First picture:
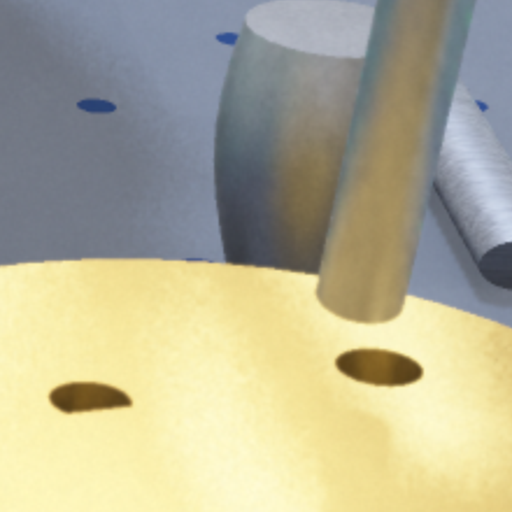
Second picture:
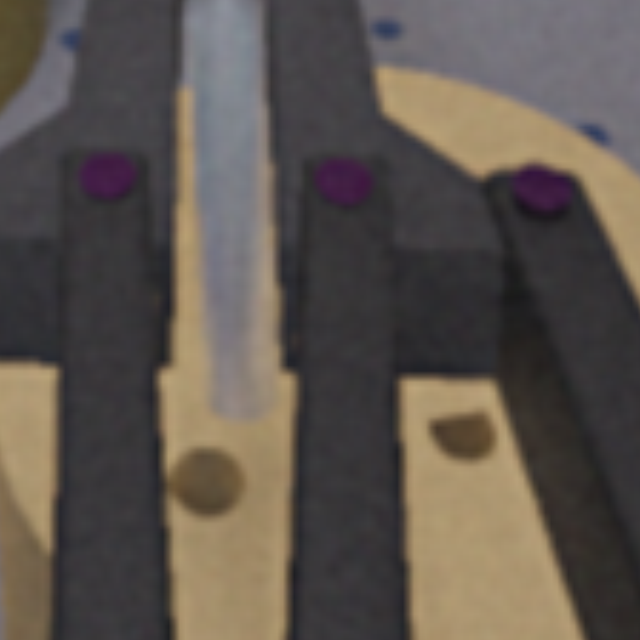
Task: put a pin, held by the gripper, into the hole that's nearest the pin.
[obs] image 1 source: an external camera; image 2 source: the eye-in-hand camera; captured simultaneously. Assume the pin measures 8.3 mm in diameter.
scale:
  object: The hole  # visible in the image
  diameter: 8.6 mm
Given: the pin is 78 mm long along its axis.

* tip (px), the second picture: (241, 394)
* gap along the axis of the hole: 9 mm
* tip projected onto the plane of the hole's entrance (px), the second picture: (242, 453)

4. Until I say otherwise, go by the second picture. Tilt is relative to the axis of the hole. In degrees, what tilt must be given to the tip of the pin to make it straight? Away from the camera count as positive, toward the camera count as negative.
+10°

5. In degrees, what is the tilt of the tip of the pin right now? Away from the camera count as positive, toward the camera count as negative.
-10°
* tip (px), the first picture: (359, 298)
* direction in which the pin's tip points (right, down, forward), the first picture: [-0.14, 0.75, 0.64]

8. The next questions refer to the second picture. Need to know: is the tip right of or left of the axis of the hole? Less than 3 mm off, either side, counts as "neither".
right

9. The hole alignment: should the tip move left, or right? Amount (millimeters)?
left, 4 mm
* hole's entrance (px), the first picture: (379, 367)
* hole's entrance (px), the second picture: (207, 481)

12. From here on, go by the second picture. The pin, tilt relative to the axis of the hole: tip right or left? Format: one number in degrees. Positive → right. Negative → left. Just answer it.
1
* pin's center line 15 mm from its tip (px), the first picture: (390, 158)
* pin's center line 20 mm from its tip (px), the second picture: (234, 229)
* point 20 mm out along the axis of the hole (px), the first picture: (407, 169)
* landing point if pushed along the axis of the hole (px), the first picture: (348, 383)

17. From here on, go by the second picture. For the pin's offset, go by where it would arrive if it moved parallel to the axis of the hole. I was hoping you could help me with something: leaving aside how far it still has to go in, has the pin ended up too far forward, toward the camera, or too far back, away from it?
back

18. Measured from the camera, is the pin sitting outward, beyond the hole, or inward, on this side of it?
Outward
